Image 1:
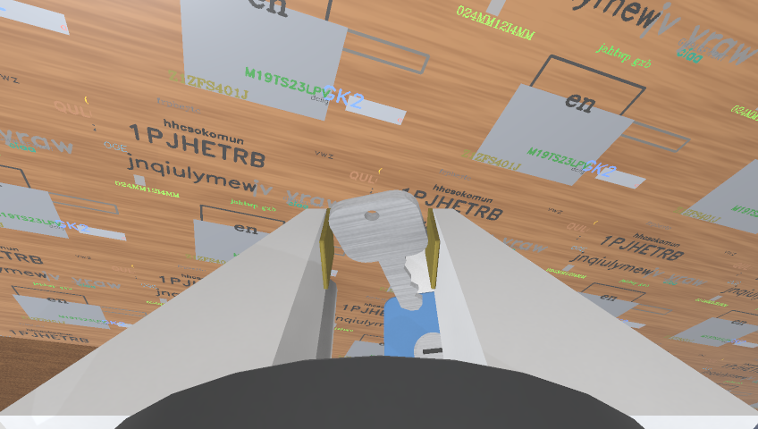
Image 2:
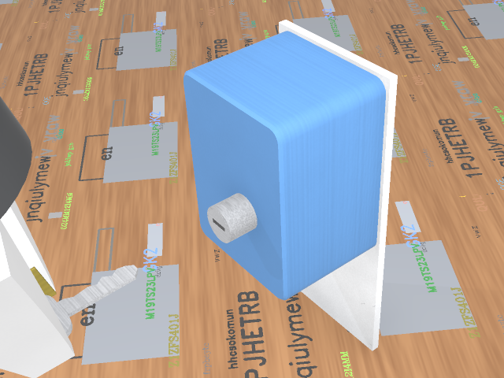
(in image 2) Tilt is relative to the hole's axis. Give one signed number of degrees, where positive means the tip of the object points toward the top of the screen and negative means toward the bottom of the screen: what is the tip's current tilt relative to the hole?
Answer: 2
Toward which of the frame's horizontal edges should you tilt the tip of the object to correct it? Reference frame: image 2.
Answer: Toward the bottom edge
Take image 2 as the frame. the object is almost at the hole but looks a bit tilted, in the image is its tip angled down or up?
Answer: its tip is angled up.
